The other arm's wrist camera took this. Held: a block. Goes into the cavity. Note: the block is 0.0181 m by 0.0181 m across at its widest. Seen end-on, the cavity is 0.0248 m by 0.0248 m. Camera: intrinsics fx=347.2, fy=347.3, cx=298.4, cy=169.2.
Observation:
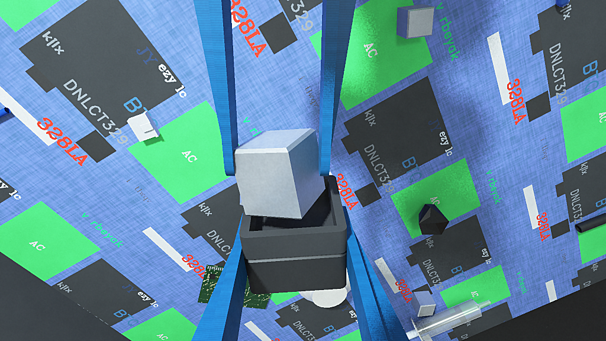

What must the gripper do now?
Swing the block's tail end 6° right and 10° to the near side, pivoting on its leading end. Turn it 25° counterclockwise, as seen from its tail end. Move the block 3.6 mm to the far side. Then guide it straight in.

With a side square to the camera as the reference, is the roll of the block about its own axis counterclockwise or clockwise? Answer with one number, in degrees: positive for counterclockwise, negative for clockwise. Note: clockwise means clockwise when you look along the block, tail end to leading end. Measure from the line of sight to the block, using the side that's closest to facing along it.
-32

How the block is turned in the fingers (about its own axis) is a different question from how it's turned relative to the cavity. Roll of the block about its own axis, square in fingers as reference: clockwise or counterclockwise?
clockwise

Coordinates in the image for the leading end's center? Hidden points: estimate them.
(287, 203)

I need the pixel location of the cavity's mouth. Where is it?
(292, 202)

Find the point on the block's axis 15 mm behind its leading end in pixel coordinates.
(277, 157)

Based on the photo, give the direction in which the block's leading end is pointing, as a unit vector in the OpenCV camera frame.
[0.18, 0.92, 0.35]

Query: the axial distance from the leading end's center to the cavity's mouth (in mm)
2.3

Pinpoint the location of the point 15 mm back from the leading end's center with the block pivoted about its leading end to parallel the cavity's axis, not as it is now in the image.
(282, 160)

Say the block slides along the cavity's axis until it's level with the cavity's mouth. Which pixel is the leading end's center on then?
(287, 209)
